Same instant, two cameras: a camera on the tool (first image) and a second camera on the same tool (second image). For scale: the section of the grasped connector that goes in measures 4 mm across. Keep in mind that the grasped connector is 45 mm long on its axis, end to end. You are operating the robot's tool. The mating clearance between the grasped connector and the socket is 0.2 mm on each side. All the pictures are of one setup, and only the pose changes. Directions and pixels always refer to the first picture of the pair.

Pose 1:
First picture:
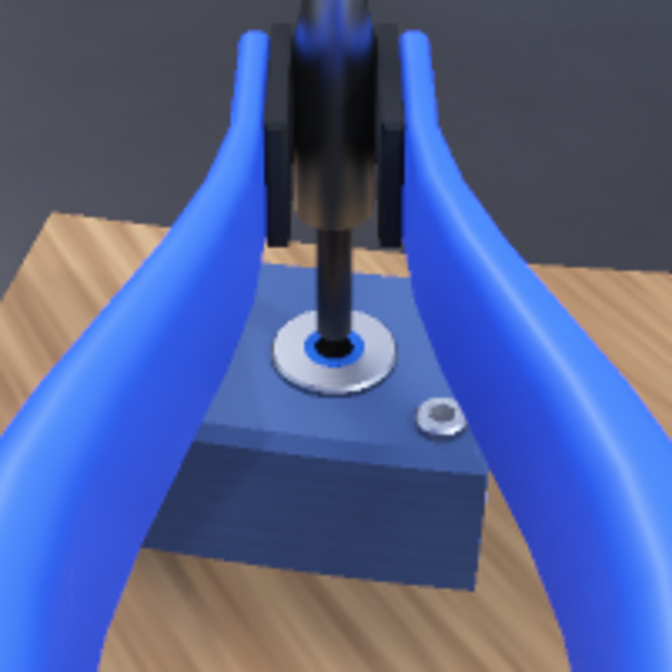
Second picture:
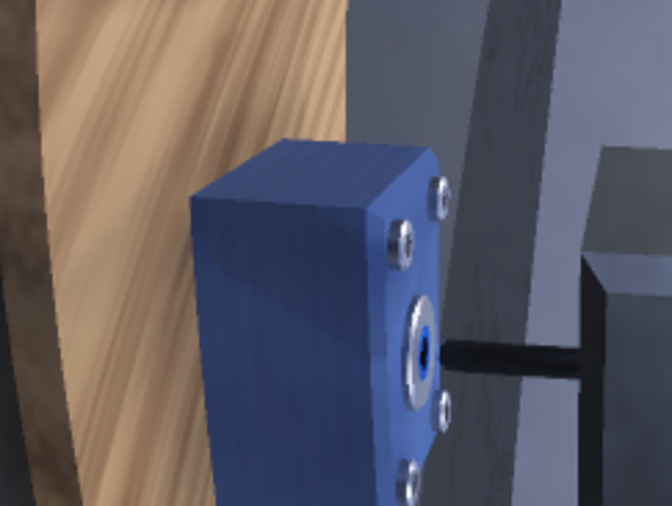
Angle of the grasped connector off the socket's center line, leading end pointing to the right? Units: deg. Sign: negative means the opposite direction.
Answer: 0.0

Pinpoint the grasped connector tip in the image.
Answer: x=334, y=332

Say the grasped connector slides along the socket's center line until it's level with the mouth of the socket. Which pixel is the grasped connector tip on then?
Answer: x=334, y=346

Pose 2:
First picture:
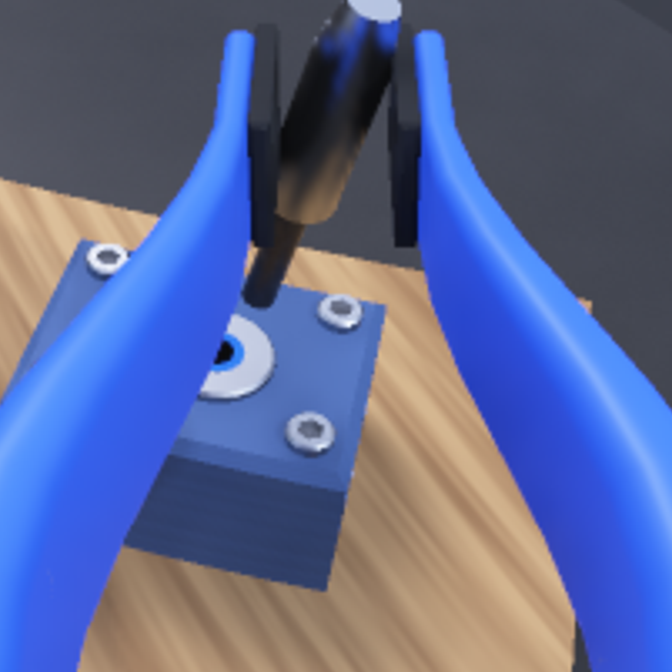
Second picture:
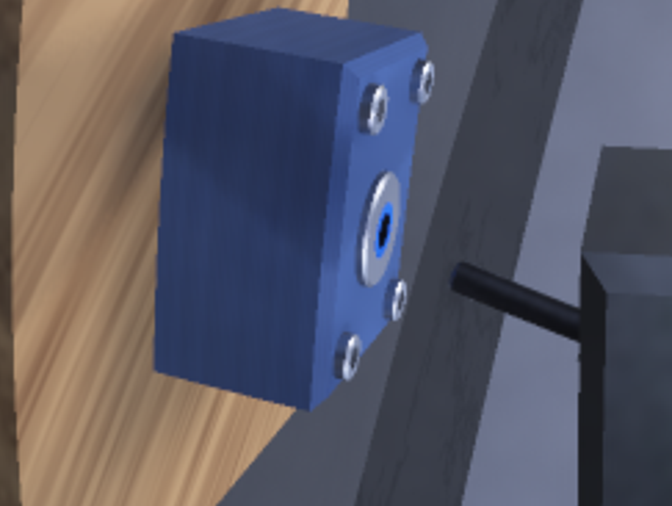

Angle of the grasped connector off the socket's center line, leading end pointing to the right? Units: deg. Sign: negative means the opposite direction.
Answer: -9.8

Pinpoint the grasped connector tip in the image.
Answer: x=257, y=299

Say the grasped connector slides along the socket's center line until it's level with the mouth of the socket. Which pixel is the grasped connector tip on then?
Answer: x=250, y=353
